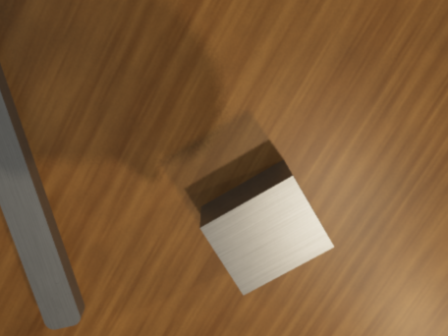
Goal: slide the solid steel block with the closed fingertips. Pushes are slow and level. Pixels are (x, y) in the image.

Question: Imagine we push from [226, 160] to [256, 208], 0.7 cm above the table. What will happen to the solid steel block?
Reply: It slides along with almost no turn.
